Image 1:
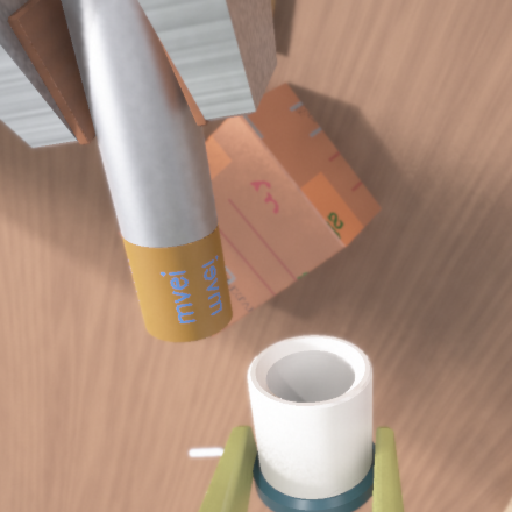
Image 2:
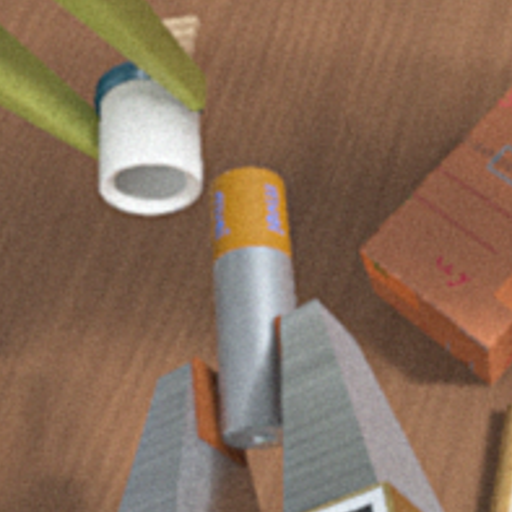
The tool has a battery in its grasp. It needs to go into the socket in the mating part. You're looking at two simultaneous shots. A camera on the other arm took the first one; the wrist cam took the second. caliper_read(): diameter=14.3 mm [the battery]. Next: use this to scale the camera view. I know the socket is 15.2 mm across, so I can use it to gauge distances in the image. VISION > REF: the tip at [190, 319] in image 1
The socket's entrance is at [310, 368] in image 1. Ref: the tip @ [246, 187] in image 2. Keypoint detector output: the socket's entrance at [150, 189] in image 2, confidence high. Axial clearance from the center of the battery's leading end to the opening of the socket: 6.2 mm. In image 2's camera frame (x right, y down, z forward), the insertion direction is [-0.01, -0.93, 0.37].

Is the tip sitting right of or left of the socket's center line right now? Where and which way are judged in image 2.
Right
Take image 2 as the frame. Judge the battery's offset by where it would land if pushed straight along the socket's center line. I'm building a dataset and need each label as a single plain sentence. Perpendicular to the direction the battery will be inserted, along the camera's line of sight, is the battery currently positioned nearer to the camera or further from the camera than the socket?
It is positioned nearer to the camera.
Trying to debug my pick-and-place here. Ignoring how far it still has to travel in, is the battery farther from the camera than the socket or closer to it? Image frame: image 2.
Closer
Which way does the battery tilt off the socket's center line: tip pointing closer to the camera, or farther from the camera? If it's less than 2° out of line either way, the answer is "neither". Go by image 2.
neither
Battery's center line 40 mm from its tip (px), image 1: [137, 67]
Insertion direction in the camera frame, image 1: [-0.02, 0.81, 0.59]
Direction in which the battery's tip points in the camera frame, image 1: [-0.01, 0.80, 0.60]
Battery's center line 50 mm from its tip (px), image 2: [263, 438]
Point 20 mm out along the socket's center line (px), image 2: [152, 276]
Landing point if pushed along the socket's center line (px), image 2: [244, 160]
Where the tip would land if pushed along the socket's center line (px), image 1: [195, 350]
